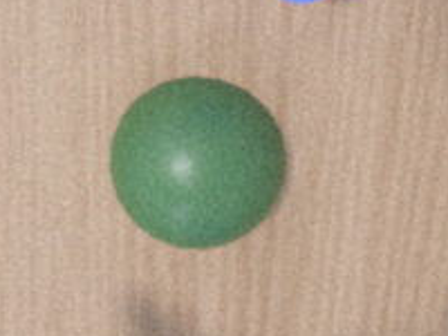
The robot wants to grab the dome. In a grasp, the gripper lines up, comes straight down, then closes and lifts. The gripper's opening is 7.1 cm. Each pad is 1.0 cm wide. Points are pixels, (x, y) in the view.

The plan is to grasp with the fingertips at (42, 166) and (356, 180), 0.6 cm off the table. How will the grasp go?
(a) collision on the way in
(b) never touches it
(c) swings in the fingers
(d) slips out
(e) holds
e
